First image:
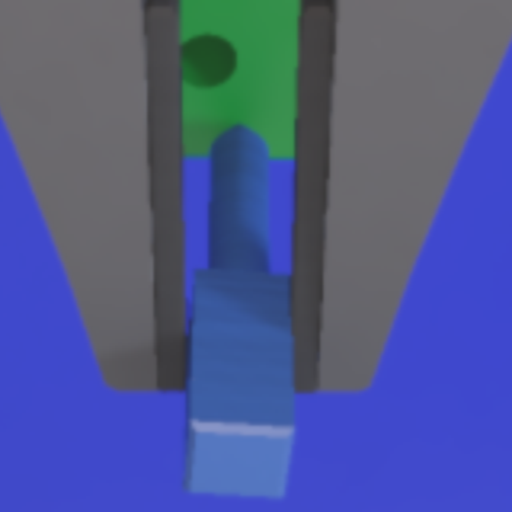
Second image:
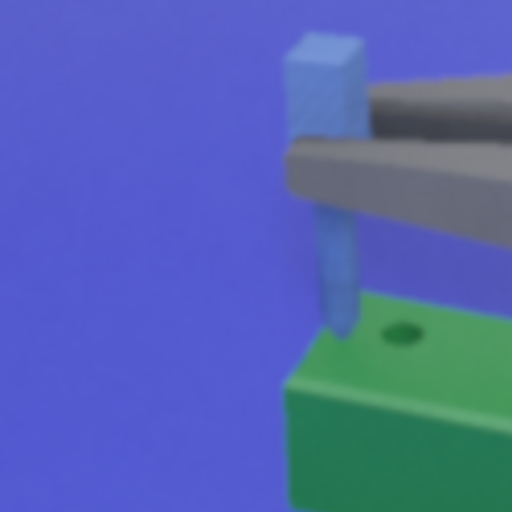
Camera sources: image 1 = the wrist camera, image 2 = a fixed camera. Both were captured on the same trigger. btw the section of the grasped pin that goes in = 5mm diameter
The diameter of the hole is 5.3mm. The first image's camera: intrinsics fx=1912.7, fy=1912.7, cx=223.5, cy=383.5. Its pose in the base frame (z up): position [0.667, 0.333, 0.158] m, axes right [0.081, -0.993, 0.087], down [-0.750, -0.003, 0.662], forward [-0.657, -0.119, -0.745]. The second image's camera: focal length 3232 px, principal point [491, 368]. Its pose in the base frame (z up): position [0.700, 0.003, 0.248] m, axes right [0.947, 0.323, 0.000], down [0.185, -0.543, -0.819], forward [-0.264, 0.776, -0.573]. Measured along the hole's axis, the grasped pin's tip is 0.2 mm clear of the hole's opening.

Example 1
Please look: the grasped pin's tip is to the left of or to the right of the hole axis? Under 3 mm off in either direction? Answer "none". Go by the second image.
left

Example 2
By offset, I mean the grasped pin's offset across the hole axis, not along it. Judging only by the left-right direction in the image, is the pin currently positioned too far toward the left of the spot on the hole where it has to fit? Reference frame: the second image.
Yes

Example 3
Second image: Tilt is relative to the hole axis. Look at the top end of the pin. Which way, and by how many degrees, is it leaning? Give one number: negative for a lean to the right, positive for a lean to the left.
+2°

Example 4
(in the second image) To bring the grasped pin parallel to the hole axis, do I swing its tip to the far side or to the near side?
far side

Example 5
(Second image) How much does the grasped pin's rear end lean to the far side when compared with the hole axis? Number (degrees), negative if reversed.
6
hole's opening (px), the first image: [206, 61]
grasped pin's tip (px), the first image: [239, 130]
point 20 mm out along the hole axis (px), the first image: [227, 201]
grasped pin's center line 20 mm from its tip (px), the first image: [238, 285]
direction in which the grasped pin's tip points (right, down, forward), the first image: [0.01, -0.71, 0.71]
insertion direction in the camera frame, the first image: [-0.09, -0.66, 0.74]
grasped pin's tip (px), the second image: [342, 337]
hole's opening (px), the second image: [402, 334]
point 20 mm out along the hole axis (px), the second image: [399, 198]
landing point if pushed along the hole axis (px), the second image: [342, 338]
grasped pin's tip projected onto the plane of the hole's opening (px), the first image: [239, 129]

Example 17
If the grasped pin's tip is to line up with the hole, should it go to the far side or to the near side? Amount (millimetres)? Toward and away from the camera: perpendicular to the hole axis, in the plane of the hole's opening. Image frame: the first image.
7.3 mm to the near side

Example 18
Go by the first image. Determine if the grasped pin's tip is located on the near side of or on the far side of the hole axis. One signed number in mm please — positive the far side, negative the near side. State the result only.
7.3

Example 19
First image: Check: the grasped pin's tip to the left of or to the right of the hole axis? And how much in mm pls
1.9 mm right

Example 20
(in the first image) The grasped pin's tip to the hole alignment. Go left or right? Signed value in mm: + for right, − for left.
-1.9
